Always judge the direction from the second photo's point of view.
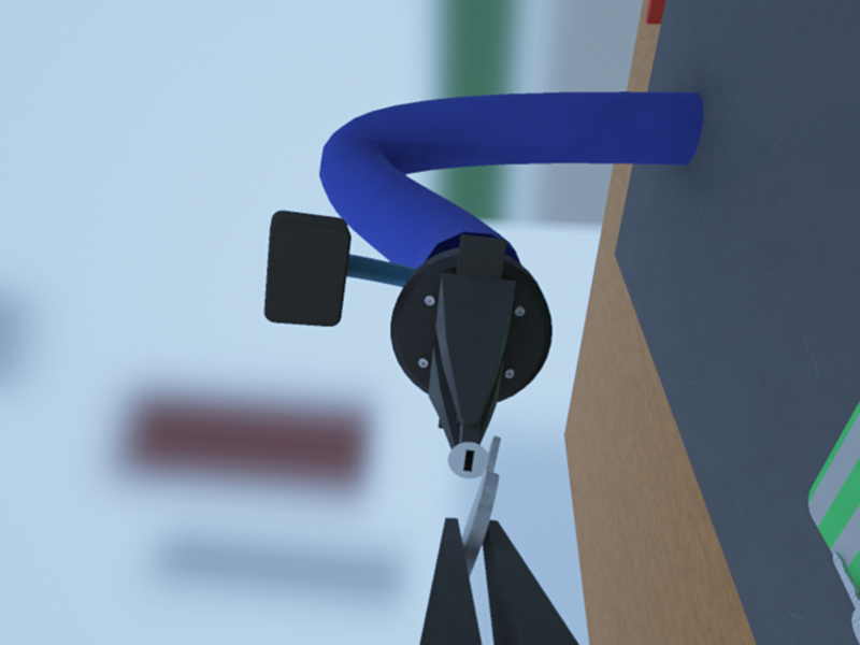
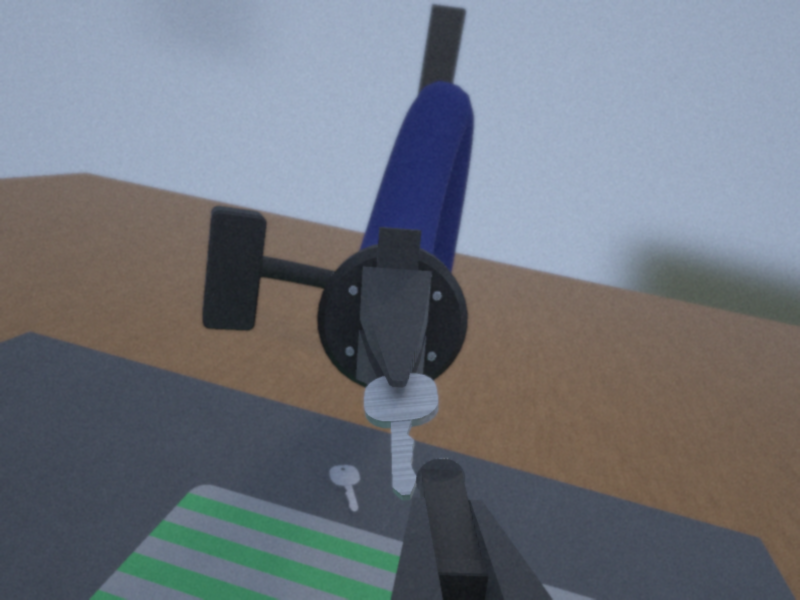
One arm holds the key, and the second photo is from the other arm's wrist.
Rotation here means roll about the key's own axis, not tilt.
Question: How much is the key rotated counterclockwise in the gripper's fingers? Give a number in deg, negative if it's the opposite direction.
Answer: 10
